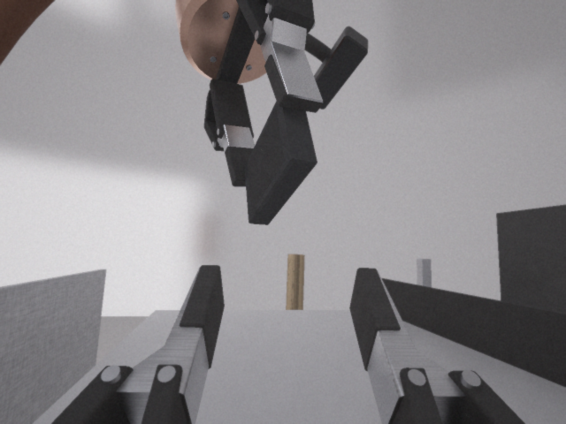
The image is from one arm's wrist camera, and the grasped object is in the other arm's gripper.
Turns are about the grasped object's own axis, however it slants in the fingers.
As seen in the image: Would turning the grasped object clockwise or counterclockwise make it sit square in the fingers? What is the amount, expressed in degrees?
3 degrees clockwise
